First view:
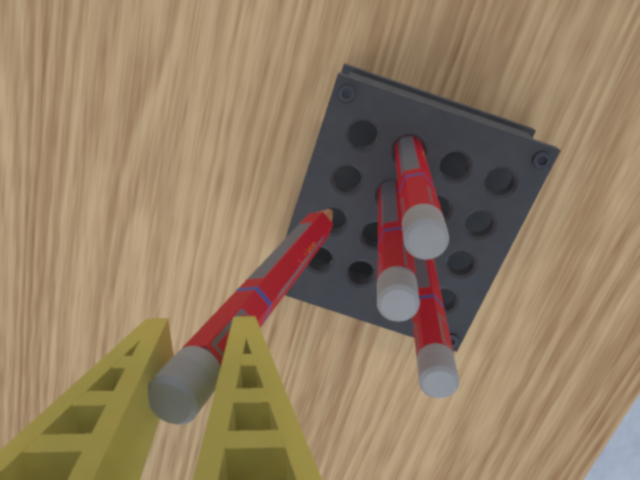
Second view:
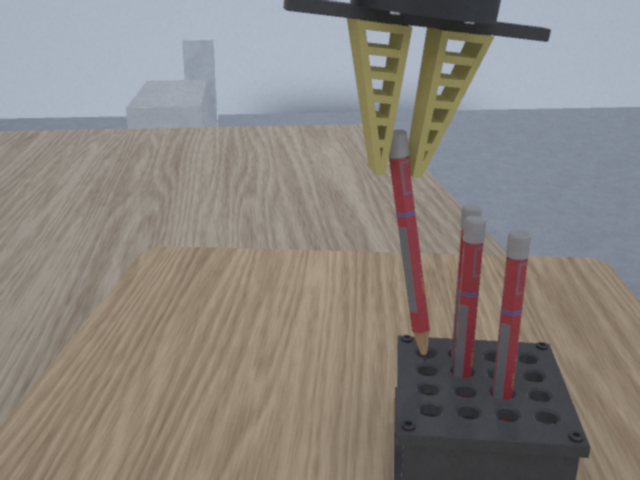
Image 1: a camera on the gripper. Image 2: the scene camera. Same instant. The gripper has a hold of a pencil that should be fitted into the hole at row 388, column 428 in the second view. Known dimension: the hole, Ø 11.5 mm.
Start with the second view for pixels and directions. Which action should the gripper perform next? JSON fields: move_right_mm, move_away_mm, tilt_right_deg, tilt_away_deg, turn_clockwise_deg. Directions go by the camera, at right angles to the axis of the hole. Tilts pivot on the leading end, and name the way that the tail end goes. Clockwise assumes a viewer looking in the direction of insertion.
{"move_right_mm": 3.0, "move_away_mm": -8.7, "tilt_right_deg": 10, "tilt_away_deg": 1, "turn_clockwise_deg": 0}
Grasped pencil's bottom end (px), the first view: [331, 209]
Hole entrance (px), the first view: [332, 221]
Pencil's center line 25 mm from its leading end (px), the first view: [314, 229]
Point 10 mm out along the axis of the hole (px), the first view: [330, 230]
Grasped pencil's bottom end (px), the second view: [424, 361]
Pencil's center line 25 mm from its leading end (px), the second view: [419, 319]
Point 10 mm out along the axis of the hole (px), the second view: [430, 371]
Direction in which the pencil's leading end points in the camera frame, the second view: [0.16, 0.93, 0.34]
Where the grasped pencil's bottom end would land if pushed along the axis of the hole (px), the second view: [423, 378]
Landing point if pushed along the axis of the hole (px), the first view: [333, 200]
